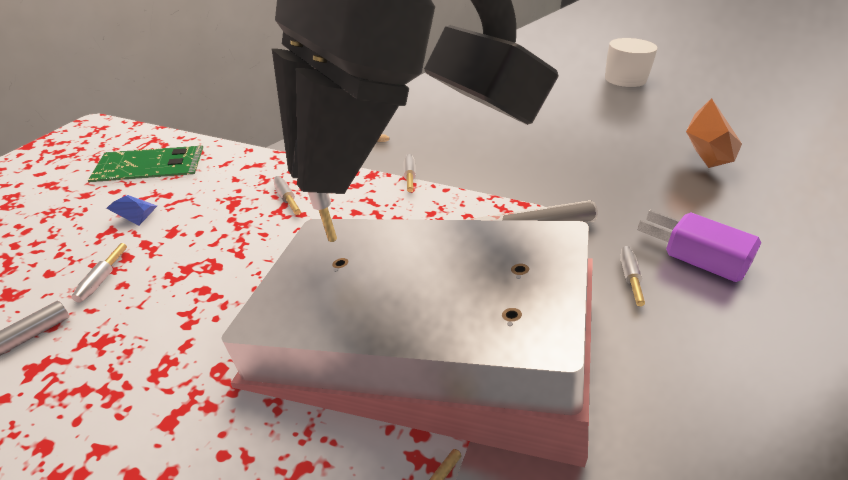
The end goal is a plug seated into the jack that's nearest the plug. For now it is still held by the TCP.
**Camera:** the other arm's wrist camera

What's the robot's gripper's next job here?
It's lined up and straight, so slide it straight in.
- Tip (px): (332, 240)
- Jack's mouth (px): (340, 263)
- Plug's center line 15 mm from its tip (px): (323, 210)
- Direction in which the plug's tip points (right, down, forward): [0.16, 0.81, 0.57]
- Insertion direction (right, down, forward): [0.16, 0.81, 0.57]
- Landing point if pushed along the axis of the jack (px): (340, 263)
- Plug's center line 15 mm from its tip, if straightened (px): (323, 210)
